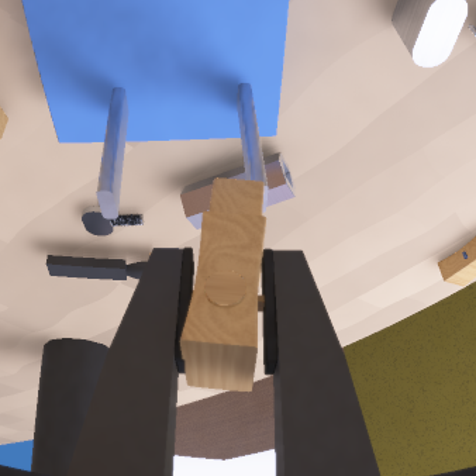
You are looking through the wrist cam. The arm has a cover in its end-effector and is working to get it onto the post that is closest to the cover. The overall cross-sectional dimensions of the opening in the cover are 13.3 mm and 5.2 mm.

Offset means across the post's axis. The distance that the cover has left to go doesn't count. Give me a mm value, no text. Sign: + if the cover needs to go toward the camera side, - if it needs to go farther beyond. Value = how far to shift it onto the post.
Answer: -1.7

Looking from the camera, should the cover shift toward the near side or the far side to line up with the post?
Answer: Far side

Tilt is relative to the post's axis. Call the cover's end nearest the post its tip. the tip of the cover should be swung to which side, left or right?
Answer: left

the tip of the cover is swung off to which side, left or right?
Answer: right

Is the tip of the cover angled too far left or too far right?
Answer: Too far right

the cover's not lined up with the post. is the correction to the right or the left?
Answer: to the right

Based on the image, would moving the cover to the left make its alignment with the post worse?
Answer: Yes

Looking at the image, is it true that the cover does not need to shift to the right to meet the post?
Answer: No

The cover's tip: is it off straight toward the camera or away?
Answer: Away, by 4°.
